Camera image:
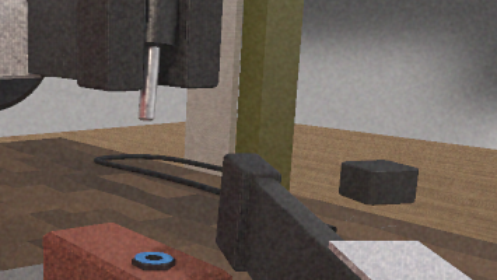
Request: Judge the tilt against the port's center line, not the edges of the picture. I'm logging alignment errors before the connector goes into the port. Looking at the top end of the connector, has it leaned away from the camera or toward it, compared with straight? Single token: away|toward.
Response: away

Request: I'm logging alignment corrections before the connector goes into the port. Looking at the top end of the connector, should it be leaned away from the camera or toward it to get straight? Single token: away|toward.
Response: toward

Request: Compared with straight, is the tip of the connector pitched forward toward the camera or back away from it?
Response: The tip is pitched forward toward the camera.

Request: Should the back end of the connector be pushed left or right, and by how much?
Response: Left, 4°

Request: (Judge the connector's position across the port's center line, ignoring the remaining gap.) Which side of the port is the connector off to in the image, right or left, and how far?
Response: Left, 2.9 mm

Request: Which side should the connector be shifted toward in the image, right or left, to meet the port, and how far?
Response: Right, 2.9 mm

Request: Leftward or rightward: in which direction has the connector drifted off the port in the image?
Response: Leftward

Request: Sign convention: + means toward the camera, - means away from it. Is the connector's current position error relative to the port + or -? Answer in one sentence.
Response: The error is -.

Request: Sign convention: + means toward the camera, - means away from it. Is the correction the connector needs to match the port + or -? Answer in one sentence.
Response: The correction is +.
